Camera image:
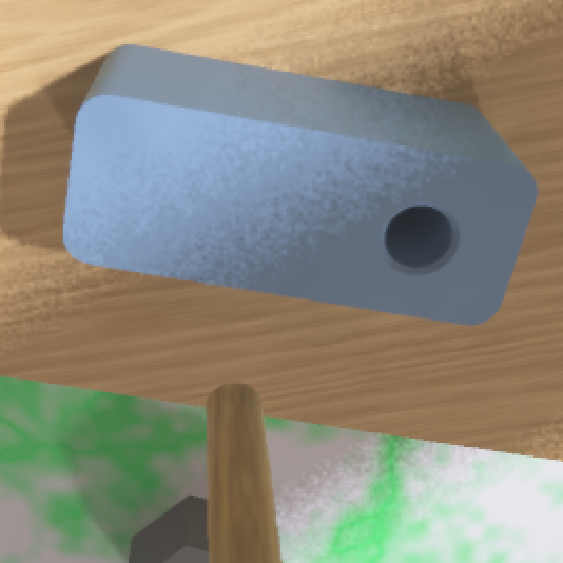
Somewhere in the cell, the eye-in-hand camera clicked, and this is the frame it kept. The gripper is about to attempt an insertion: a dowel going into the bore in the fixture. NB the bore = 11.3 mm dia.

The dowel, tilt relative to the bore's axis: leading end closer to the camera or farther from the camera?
Farther

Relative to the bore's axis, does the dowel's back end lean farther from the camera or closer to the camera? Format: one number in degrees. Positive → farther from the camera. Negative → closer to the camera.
-3

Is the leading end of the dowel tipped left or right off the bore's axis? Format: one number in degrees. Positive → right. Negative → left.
-3

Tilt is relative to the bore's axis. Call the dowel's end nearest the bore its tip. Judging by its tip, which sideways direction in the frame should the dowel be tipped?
Right

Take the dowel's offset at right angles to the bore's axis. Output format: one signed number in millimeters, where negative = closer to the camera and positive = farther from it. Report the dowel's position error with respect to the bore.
14

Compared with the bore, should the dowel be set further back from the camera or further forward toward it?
Further forward

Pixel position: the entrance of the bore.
(419, 239)

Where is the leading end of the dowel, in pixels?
(234, 405)

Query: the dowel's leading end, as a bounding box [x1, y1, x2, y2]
[209, 383, 258, 426]

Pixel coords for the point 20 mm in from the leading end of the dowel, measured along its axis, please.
(239, 478)

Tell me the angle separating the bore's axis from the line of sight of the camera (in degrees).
26

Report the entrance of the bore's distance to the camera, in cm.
16.2 cm

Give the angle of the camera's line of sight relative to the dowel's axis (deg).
30

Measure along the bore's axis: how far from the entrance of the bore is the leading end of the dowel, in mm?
18 mm

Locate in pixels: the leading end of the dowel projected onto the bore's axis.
(440, 289)

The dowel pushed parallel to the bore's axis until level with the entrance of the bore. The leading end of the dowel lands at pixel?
(234, 346)

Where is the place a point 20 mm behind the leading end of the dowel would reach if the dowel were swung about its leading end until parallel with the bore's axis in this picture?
(233, 487)
